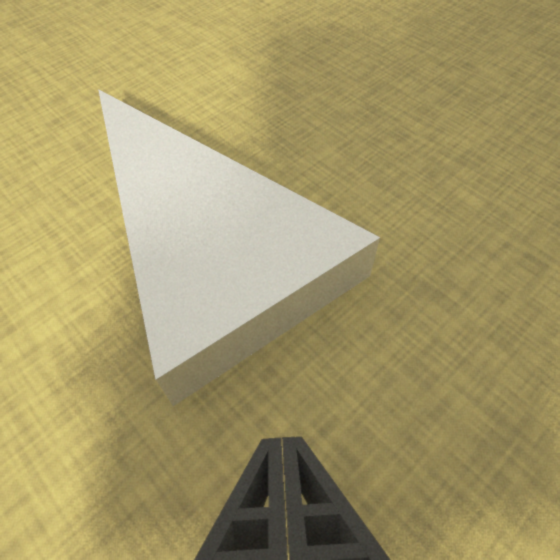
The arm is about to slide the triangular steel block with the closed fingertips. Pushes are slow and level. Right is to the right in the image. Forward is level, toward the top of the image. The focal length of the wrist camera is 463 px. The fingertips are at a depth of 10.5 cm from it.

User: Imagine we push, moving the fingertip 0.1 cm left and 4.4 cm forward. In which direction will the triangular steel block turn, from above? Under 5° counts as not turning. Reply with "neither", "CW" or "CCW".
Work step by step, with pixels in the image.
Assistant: The push goes from [282, 456] to [277, 291].
In the image, it goes mostly up.
The center of mass is at [208, 234].
The push's line passes right of the center of mass.
Pushing up, right of the center of mass, turns it counterclockwise.
Answer: CCW

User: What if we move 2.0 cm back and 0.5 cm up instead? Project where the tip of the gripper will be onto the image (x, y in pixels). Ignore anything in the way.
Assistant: [282, 555]
